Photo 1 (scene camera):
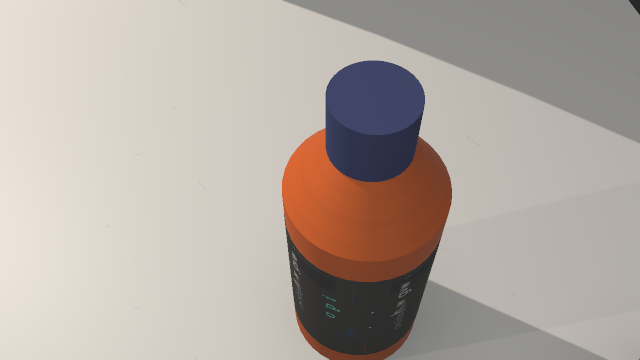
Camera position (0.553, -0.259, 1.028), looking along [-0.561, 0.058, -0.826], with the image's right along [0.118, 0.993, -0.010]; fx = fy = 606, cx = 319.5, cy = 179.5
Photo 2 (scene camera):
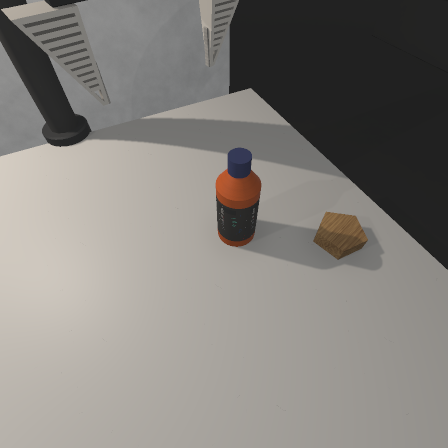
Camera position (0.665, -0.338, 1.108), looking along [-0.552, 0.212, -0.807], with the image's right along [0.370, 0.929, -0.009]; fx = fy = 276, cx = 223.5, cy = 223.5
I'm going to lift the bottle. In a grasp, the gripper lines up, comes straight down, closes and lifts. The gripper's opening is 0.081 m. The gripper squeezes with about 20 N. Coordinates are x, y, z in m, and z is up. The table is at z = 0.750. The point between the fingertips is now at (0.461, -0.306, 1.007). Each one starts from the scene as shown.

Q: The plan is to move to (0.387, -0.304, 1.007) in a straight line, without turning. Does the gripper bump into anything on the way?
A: No.

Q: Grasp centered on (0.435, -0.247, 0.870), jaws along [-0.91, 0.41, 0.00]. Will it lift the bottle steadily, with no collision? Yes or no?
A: No

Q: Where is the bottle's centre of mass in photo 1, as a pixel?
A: (360, 244)

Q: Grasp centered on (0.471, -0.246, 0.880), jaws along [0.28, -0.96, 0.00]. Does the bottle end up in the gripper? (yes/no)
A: no

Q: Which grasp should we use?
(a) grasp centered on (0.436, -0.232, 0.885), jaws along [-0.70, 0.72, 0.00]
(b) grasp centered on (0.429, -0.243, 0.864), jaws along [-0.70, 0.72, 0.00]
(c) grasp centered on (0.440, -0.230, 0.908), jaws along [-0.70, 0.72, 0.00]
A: (a)

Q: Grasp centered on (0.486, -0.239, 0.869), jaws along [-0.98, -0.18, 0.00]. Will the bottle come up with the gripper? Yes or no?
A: No

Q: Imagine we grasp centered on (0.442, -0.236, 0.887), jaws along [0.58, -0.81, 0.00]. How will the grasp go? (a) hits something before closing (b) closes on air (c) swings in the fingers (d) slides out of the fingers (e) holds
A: e

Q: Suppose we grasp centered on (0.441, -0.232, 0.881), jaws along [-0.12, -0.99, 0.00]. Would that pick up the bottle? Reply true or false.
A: true

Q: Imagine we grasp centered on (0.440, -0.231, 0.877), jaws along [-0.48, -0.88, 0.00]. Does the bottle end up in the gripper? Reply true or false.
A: true

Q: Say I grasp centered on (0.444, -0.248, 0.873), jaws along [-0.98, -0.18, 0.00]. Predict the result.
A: It slips out as the fingers close.
